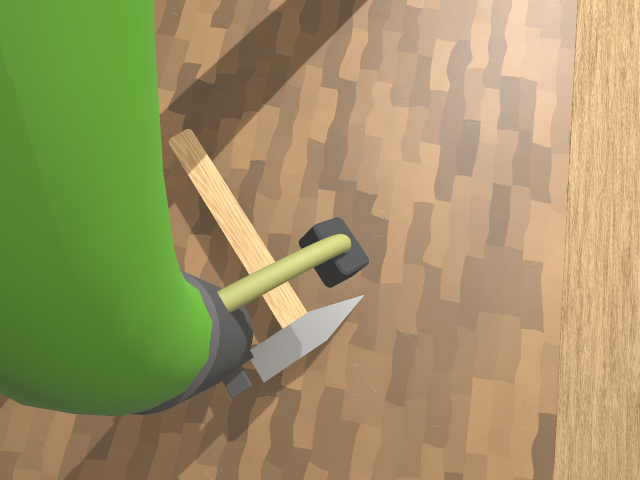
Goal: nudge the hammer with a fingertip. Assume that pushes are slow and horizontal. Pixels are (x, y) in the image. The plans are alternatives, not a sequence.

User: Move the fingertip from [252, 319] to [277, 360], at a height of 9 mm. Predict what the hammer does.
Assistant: It slides, and turns counterclockwise by about 25° (seen from above).

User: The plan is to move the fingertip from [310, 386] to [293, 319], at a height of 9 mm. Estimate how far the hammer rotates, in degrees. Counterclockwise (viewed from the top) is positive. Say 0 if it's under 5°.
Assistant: 0

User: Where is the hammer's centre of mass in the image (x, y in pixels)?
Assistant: [293, 323]

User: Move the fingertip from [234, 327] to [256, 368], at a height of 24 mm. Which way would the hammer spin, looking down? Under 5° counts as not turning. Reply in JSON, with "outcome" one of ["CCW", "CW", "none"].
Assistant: {"outcome": "CCW"}

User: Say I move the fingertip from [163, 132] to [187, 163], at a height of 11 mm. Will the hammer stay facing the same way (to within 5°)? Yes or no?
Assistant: Yes

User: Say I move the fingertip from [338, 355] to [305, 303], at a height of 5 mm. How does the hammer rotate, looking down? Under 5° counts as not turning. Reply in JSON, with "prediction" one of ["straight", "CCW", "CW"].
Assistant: {"prediction": "CCW"}

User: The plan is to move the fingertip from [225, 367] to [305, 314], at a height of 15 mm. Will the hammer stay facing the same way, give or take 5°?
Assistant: Yes.

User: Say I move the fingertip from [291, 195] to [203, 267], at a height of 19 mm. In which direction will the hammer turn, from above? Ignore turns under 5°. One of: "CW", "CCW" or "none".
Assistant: CCW
